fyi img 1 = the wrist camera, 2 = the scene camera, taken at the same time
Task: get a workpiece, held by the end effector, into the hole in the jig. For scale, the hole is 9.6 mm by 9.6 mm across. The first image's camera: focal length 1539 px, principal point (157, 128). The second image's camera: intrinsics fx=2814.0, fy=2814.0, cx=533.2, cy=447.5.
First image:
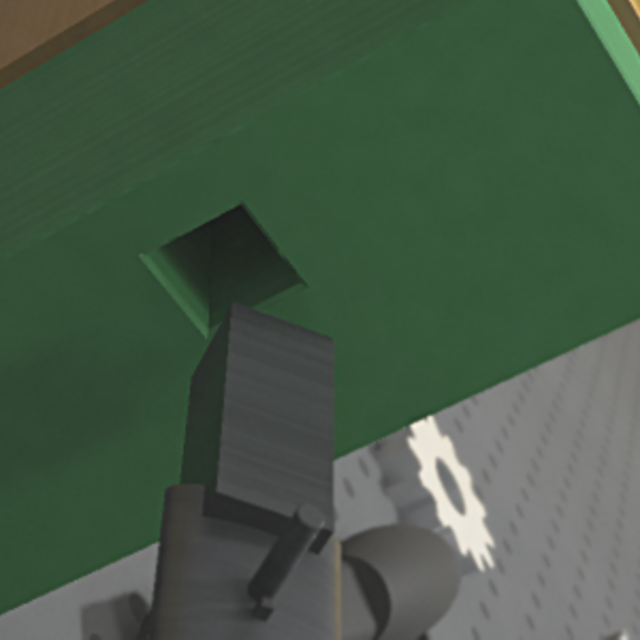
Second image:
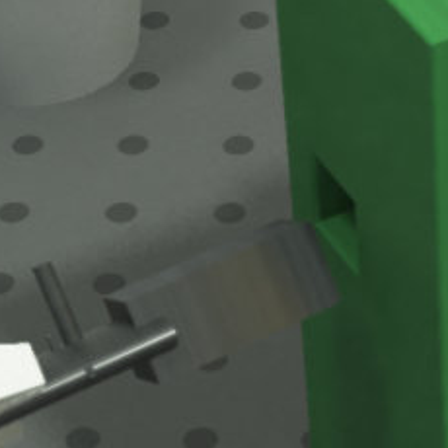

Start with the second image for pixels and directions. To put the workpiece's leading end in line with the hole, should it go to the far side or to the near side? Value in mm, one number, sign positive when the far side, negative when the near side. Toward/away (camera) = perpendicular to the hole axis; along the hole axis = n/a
4.3

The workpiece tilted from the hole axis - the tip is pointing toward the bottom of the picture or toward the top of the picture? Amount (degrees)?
up, 4°

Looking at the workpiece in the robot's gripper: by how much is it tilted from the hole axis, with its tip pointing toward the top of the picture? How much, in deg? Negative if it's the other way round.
4

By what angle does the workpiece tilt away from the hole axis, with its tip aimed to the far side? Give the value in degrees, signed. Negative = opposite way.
-2

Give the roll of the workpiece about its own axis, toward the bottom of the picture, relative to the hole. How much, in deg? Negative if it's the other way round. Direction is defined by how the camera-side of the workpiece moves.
-34
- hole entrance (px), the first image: (224, 271)
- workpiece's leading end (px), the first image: (261, 354)
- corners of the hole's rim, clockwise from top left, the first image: (146, 257), (240, 207), (301, 285), (208, 333)
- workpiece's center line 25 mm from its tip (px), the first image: (248, 593)
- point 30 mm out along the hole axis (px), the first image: (219, 525)
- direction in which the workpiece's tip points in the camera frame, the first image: [0.09, -0.55, 0.83]
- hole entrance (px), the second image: (334, 213)
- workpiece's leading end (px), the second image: (312, 258)
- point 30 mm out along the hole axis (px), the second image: (72, 307)
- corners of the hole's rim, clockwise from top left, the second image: (311, 153), (353, 203), (357, 273), (316, 222)
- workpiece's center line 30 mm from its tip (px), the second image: (51, 376)
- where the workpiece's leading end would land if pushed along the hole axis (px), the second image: (358, 241)
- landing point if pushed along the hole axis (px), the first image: (261, 315)
